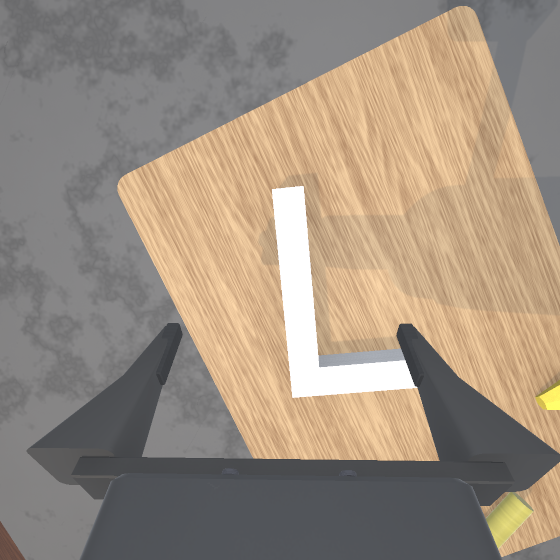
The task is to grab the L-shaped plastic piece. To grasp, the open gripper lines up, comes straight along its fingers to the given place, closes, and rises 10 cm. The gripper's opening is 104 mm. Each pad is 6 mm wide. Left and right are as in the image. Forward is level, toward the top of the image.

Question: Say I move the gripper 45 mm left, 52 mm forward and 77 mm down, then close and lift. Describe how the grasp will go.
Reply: A finger hits the L-shaped plastic piece on the way in.
